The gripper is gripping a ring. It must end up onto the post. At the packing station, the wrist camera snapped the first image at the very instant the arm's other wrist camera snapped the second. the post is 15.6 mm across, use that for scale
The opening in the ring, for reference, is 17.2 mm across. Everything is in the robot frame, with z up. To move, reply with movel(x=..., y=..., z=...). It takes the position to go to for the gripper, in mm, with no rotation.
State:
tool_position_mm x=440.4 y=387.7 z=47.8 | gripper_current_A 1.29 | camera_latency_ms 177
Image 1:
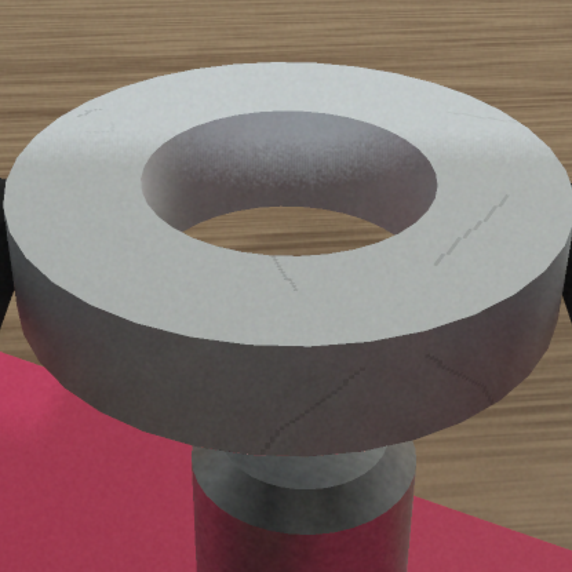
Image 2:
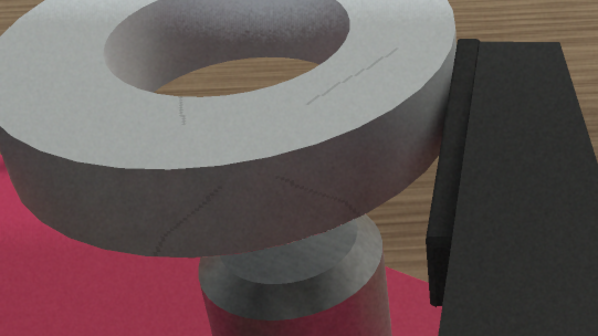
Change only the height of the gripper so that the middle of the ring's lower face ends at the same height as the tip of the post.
movel(x=440.4, y=387.7, z=34.3)
